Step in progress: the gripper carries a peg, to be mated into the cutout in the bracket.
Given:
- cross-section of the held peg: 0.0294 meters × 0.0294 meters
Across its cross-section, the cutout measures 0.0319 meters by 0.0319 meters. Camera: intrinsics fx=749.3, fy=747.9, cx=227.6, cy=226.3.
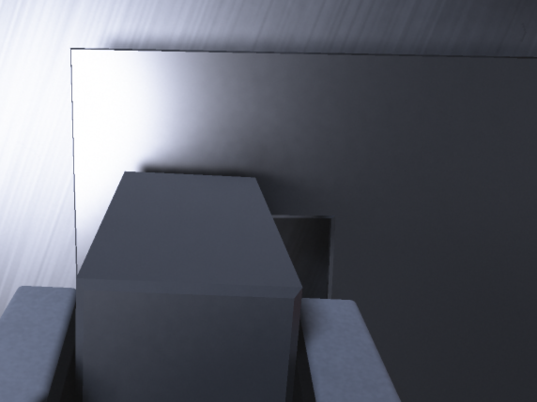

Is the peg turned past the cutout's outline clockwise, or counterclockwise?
clockwise

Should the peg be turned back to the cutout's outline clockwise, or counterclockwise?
counterclockwise

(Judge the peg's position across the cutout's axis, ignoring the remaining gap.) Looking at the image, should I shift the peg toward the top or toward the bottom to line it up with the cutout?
Shift it toward the bottom of the image.

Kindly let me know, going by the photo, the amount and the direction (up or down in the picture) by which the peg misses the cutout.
Up, 13.7 mm

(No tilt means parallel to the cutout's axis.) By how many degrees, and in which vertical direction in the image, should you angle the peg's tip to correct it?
2° down

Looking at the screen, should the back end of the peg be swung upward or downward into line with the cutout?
upward

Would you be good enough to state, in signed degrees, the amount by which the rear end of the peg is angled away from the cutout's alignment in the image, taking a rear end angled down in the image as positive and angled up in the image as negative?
+2°

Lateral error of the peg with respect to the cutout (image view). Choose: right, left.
Left
